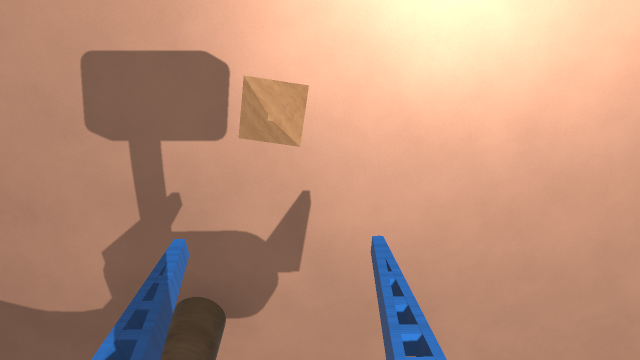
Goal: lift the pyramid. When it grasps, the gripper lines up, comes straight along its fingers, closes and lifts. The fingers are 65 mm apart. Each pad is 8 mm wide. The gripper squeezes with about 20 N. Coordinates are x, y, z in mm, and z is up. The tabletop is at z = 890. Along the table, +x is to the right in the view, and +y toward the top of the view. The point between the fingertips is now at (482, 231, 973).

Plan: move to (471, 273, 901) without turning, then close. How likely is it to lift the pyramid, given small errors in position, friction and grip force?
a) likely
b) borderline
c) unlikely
c

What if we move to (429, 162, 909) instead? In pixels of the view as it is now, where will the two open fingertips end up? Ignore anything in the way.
(137, 293) and (254, 291)

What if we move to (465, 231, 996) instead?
(108, 288) and (324, 284)
